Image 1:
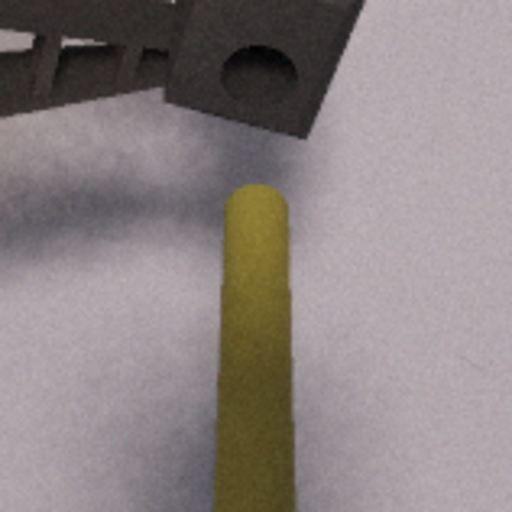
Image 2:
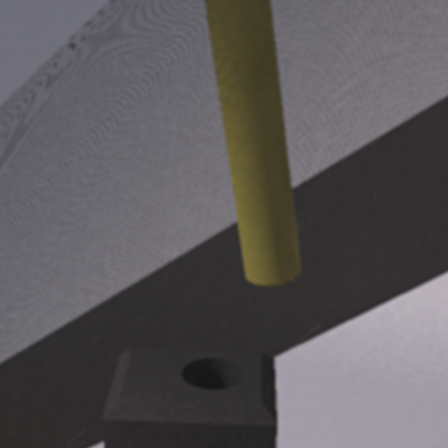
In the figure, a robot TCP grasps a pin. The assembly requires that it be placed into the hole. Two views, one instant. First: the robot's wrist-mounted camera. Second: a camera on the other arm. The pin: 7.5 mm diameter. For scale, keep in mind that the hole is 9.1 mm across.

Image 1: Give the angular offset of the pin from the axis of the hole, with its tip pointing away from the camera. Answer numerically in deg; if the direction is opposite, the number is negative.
10
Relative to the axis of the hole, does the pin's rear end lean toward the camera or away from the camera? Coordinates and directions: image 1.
toward
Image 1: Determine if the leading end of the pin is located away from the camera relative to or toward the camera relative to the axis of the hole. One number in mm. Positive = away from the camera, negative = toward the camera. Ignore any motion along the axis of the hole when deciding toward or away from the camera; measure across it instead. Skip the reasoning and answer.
8
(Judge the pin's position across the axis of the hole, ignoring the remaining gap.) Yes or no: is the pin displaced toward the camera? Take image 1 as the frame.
No
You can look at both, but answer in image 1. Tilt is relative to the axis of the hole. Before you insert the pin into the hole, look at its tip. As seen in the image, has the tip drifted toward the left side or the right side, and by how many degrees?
The left side, 2 degrees
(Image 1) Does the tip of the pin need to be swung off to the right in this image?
Yes.
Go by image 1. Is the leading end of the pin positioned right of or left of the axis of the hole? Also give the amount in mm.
right, 1 mm
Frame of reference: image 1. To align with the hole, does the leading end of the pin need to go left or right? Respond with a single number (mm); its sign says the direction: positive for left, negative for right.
1
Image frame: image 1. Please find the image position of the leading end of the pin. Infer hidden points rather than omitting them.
(256, 208)
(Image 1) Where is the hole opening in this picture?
(259, 77)
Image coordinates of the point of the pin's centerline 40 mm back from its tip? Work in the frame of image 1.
(255, 431)
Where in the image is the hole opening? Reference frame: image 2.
(213, 373)
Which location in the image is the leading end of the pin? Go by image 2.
(273, 276)
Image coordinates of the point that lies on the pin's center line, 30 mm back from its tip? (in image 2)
(243, 44)
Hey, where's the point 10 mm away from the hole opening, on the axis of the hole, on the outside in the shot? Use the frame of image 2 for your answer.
(214, 309)
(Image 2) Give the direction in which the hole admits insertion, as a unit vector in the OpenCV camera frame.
[-0.01, 0.85, 0.52]
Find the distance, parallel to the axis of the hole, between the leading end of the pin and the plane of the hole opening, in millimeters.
14 mm
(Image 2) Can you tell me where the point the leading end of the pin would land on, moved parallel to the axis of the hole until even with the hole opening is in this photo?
(268, 365)
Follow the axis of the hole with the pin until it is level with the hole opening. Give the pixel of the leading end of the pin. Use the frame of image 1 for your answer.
(260, 132)
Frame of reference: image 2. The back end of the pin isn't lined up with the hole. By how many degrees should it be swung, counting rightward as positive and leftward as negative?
+10°
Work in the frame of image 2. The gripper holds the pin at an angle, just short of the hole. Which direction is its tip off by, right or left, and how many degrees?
Right, 10 degrees
